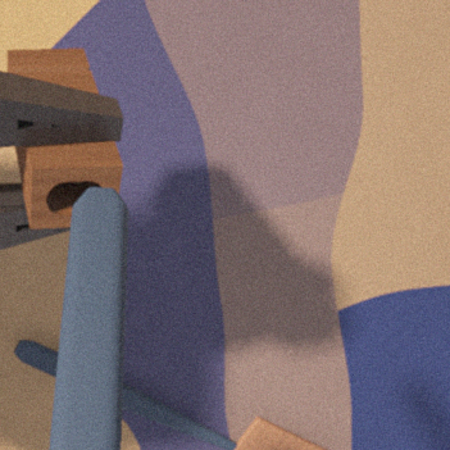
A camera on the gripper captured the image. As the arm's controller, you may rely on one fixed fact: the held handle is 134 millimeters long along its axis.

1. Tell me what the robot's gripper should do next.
Swing the held handle's rear end 13° right, pivoting on its leading end. Turn it 5° clockwise, as seen from its rear end. Shift the held handle 4 mm left and 17 mm to the far side. Then guide it straight in.
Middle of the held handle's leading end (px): (101, 195)
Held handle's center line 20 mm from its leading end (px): (95, 285)
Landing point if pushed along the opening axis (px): (77, 113)
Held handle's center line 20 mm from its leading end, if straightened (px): (126, 280)
